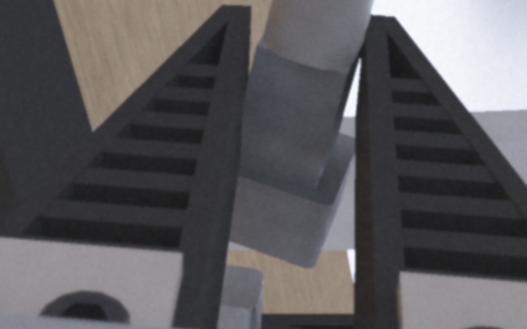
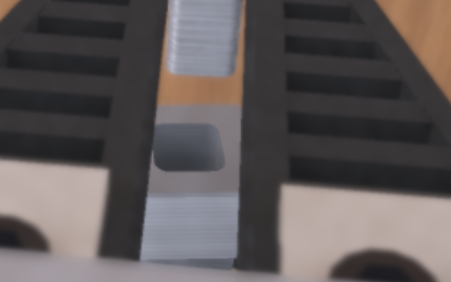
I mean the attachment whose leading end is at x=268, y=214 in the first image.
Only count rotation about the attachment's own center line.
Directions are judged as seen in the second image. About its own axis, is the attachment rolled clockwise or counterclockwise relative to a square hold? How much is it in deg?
12° counterclockwise
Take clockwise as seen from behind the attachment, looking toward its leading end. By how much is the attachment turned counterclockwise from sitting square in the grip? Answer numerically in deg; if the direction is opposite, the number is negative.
-12
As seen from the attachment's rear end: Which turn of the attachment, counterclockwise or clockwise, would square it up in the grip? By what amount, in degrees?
12° counterclockwise
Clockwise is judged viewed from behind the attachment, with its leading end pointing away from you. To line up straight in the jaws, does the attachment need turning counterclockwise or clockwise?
Counterclockwise
